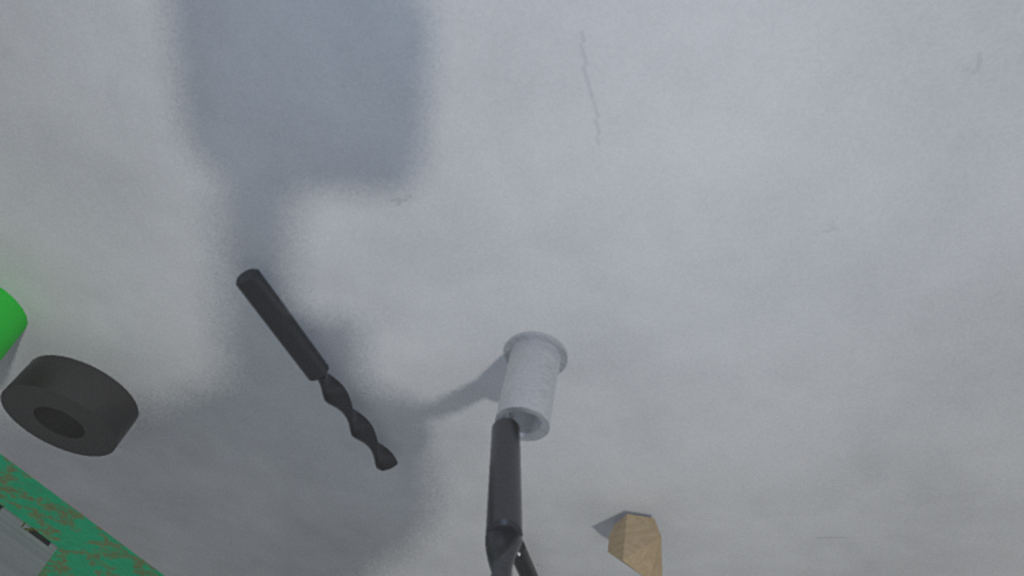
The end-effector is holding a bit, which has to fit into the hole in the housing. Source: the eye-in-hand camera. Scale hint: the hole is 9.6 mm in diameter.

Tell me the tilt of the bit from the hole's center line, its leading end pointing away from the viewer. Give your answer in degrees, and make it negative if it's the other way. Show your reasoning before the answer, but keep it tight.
If it were straight, the bit would be seen about 55° from end-on
It's seen about 31° from end-on
Its rear end leans 55 - 31 = 24° toward the viewer, so its leading end points away from the viewer
Answer: 24
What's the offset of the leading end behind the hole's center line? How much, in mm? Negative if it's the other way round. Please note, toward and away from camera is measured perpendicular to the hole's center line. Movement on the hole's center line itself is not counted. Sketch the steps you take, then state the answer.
Leading end at (505, 428), hole at (522, 424)
Gap along the axis ≈ 2.5 mm
Pushed straight in, it lands at (507, 420)
Its miss has a component of 0.4 px toward the viewer
Scale that way ≈ 2.28 px/mm
Offset = 0.4 / 2.28 = 0.2 mm
Answer: -0.2
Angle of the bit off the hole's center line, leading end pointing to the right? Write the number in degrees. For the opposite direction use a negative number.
-6
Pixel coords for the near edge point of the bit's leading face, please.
(507, 418)
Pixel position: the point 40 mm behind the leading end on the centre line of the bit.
(504, 532)
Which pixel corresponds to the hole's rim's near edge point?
(524, 413)
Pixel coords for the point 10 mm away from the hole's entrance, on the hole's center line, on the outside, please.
(515, 456)
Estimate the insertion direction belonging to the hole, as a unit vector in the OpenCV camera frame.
[0.17, -0.66, 0.73]
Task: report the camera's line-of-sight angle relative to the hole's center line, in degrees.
54 degrees
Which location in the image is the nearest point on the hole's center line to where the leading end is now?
(520, 432)
